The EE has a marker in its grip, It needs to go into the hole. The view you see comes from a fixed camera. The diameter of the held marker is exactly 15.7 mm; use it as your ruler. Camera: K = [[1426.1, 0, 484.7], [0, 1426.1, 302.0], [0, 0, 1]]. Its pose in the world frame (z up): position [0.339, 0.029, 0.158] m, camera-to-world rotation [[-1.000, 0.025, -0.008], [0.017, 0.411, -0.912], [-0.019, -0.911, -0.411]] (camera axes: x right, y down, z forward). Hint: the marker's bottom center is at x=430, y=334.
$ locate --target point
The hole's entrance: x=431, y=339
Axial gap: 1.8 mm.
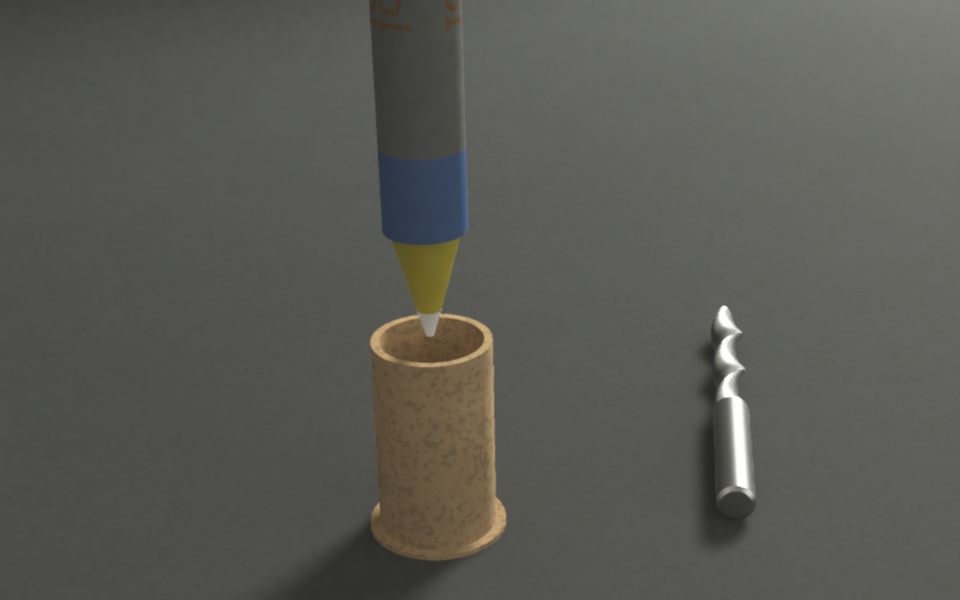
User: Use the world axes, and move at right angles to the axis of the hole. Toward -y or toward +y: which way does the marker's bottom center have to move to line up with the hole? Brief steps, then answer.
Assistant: Move to the right ≈ 0.3 mm, along [-1.00, -0.03, 0.00]
Move away from the viewer ≈ 1.9 mm, along [0.03, -1.00, 0.00]
y: 0.3 × -0.03 + 1.9 × -1.0 = -1.9 mm
So: -y
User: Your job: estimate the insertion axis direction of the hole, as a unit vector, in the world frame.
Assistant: [0.00, 0.00, -1.00]
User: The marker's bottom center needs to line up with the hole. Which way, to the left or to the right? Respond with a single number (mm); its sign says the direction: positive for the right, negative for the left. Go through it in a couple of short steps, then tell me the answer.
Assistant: Bottom at x=430, y=334, hole at x=431, y=339
Gap along the axis ≈ 1.8 mm
Pushed straight in, it lands at x=430, y=343
Its miss has a component of 1.3 px to the left
Scale that way ≈ 5.3 px/mm
Offset = 1.3 / 5.3 = 0.2 mm
So: 0.2
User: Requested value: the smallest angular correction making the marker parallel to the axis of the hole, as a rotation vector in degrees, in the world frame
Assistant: [0, 0, 0]
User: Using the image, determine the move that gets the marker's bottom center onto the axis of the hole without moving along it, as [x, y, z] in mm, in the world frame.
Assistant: [-0.2, -1.9, 0.0]
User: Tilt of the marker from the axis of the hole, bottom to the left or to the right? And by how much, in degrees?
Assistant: 0°
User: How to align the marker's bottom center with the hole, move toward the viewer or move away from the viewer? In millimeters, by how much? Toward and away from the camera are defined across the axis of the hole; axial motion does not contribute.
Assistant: 1.9 mm away
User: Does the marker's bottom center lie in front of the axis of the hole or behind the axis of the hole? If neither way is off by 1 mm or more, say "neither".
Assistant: in front
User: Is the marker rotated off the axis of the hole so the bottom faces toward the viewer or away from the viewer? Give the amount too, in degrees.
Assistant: 0°
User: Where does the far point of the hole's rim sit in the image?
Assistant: x=430, y=317
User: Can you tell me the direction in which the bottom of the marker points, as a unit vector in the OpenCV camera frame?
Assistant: [0.02, 0.91, 0.41]
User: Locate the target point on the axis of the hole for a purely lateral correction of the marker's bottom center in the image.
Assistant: x=431, y=330
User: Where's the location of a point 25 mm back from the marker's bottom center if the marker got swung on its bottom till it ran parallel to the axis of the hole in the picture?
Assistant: x=425, y=210
